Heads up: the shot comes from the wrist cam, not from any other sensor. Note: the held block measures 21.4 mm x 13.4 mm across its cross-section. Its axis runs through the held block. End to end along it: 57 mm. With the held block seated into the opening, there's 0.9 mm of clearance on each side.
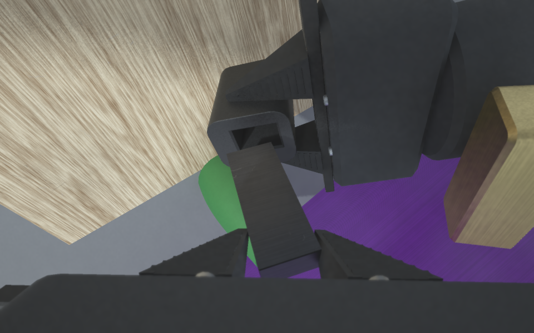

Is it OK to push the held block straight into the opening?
No. Swing the held block's rear end 17° left and 6° away from the camera, pivoting on its tip. Twist it 8° counterclockwise, as seen from its rear end. Shift the held block 2.5 mm right and 1.0 mm away from the camera. Then guide it straight in.
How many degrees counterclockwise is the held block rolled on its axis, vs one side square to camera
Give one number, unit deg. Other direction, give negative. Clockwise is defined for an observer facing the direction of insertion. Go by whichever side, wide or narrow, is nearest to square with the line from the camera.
-6
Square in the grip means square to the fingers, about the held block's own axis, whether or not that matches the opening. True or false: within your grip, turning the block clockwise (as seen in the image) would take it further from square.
False
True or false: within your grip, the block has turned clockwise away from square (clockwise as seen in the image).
False
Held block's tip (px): [250, 157]
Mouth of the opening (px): [257, 139]
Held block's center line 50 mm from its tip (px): [284, 249]
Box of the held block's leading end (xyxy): [226, 141, 273, 172]
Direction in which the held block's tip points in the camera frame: [-0.28, -0.68, 0.68]
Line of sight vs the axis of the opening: 43°
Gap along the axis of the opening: 14.1 mm
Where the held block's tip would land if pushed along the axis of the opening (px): [252, 137]
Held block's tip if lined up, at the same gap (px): [255, 159]
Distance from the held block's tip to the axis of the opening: 2.7 mm
